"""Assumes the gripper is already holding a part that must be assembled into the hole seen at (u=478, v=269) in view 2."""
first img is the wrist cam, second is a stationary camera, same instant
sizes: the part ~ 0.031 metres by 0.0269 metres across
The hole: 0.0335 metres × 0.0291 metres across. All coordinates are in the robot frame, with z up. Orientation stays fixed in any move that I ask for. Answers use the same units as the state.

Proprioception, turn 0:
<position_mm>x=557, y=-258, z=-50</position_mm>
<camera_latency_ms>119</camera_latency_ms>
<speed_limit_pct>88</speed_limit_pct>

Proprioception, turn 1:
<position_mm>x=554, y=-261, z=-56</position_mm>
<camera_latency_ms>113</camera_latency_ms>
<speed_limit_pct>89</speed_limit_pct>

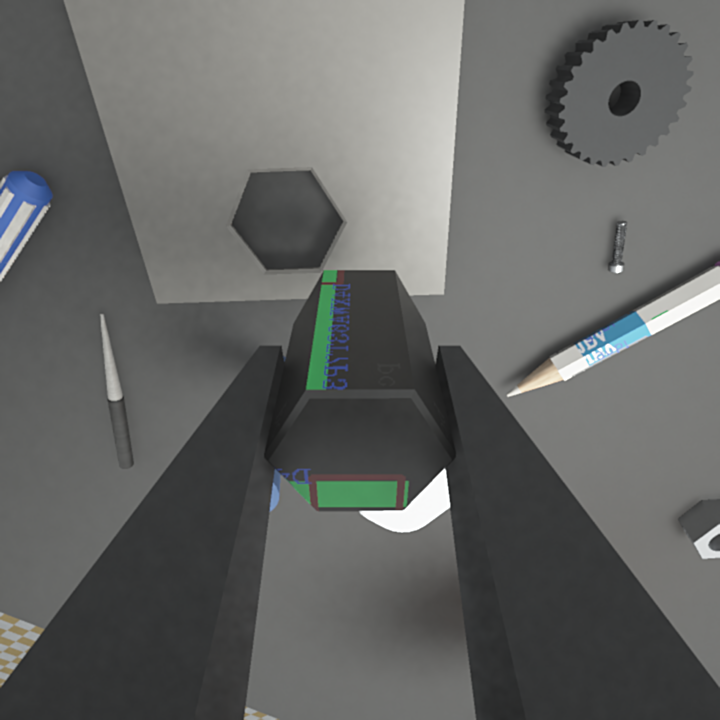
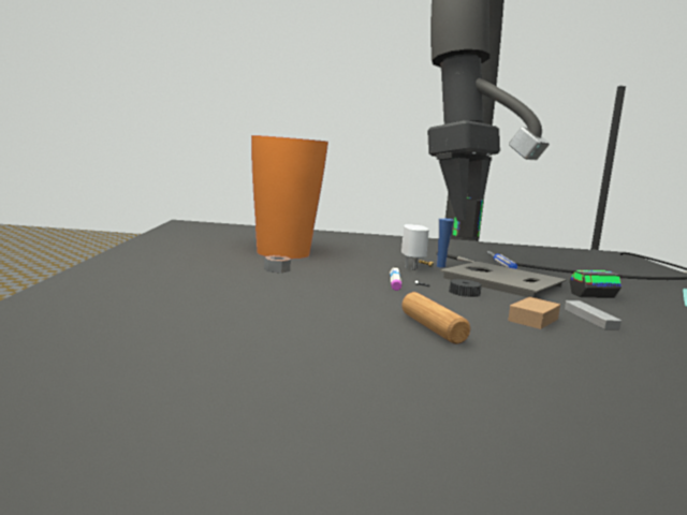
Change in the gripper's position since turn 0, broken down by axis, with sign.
x=-3, y=-3, z=-6
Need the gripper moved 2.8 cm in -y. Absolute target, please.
x=554, y=-289, z=-56
